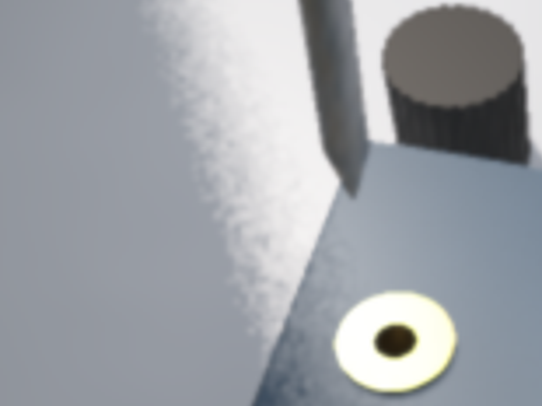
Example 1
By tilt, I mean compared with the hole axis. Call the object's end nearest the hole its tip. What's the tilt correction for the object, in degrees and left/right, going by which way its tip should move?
4° right

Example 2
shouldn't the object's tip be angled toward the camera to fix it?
no

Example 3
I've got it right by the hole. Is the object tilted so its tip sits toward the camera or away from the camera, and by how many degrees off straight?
Tip toward the camera, 3°

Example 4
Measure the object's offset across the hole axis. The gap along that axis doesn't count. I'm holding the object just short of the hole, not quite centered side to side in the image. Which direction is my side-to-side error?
Leftward.

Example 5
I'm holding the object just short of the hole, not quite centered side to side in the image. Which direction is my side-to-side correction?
Rightward.

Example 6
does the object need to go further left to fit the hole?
no

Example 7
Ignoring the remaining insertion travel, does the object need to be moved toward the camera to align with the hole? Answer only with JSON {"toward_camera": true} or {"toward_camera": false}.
{"toward_camera": true}

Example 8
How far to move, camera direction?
6.3 mm toward the camera.
